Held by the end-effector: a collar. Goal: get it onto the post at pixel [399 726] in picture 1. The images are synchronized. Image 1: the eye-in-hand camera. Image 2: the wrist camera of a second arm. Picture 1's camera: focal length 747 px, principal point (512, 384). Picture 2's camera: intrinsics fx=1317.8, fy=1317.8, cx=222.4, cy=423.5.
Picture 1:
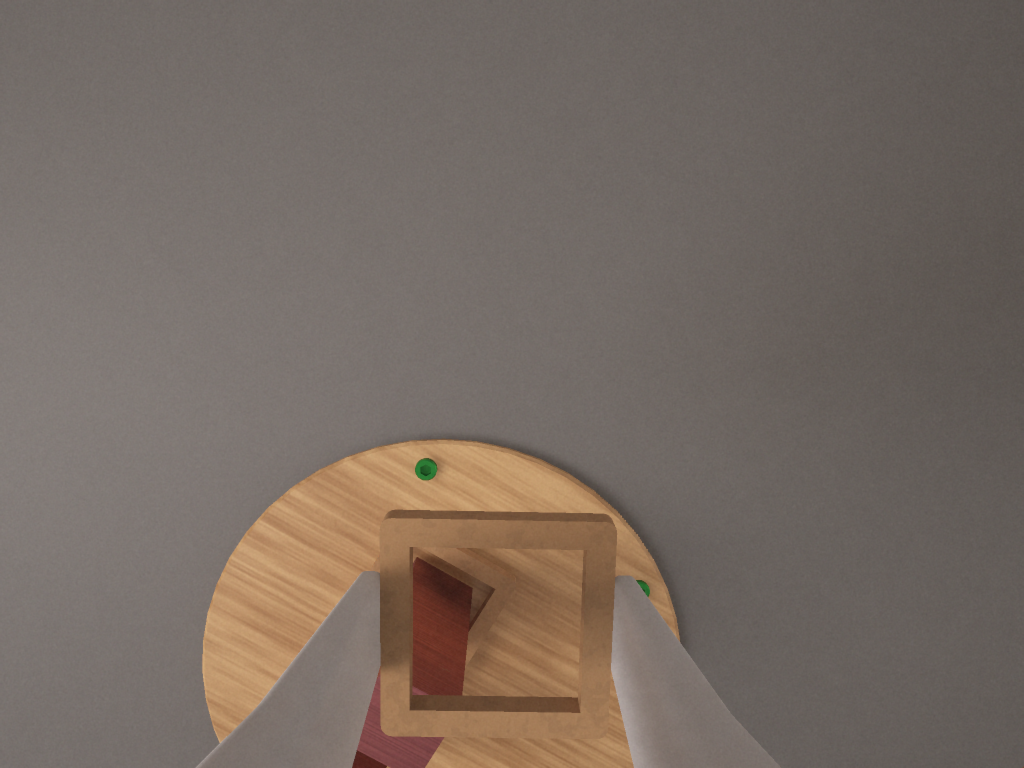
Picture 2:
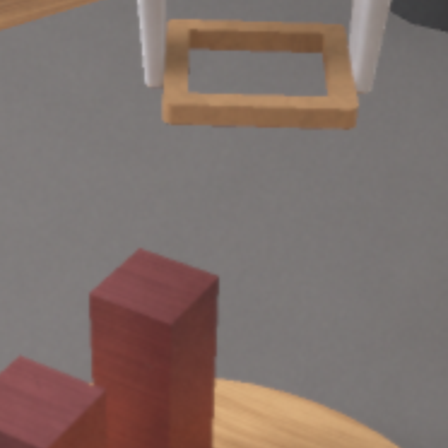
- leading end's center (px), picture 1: (496, 618)
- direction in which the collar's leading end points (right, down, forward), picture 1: [-0.01, -0.16, 0.99]
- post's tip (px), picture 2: (154, 284)
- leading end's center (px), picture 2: (257, 82)
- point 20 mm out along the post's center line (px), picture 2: (154, 193)
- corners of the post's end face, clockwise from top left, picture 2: (88, 293), (139, 247), (219, 276), (171, 324)
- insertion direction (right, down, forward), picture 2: [-0.03, 0.75, 0.66]
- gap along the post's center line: 0.0242 m
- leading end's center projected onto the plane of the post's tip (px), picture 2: (251, 188)
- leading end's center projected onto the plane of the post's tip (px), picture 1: (498, 560)

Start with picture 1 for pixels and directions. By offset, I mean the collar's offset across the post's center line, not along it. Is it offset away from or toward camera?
Toward

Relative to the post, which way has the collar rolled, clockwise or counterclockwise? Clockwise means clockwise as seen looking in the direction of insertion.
counterclockwise
